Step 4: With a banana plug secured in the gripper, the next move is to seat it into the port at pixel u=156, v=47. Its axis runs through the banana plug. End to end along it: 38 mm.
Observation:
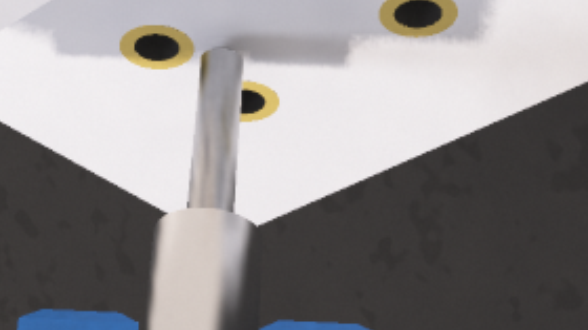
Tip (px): (222, 55)
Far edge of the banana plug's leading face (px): (222, 64)
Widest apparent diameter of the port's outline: 46 px
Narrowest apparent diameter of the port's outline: 27 px
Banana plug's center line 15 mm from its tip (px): (211, 202)
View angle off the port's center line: 55°
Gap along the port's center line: 1.1 mm
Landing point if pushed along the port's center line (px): (222, 45)
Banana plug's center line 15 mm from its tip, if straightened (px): (218, 203)
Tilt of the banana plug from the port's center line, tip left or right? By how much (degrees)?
3° right
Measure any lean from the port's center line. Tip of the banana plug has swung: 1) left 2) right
2
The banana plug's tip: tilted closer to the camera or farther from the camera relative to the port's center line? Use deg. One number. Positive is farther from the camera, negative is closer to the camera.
0
